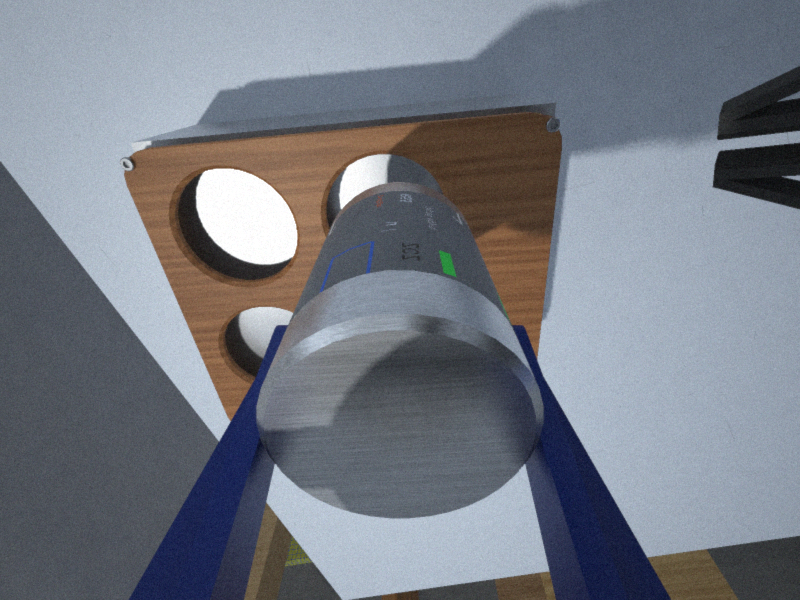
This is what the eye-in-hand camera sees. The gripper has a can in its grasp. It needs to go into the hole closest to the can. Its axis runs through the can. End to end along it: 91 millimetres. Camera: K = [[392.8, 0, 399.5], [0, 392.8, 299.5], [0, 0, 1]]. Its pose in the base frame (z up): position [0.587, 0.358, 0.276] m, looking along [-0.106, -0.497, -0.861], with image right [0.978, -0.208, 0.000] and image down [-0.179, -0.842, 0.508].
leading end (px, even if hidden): (400, 253)
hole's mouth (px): (386, 218)
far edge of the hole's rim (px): (384, 273)
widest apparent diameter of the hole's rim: 122 px
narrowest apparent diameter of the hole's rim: 117 px
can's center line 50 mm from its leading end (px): (400, 324)
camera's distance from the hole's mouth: 19.6 cm
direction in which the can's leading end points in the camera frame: [0.00, -0.51, 0.86]
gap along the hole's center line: 41.0 mm
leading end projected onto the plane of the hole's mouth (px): (400, 219)
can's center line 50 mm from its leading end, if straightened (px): (400, 324)

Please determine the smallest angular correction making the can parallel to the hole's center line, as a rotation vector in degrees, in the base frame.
[0, 0, 0]

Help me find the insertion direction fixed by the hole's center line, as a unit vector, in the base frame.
[0.00, 0.00, -1.00]
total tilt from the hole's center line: 0.0°
